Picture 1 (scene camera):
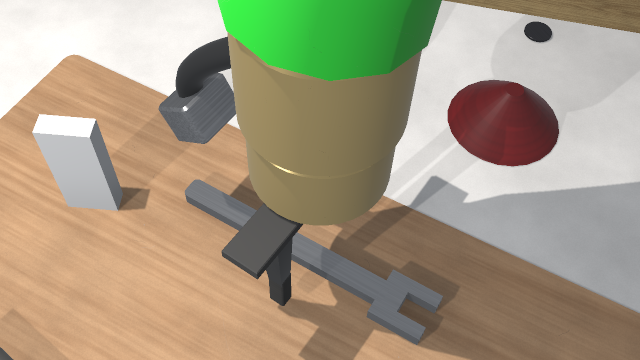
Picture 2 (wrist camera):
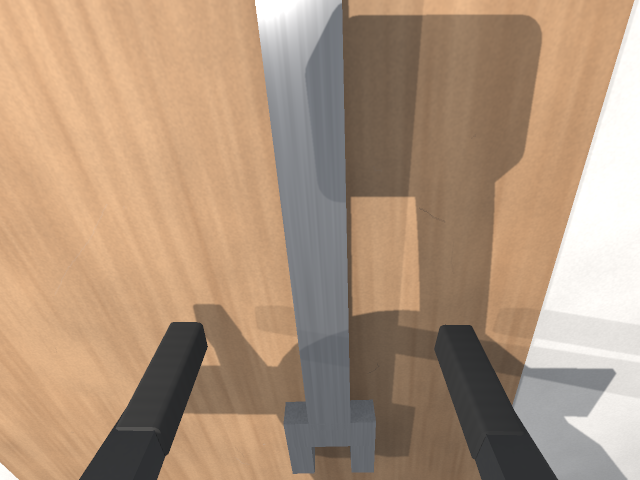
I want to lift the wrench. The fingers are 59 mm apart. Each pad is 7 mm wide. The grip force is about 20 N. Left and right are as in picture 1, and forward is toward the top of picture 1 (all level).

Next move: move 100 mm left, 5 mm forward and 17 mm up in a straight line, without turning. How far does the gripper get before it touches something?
All the way
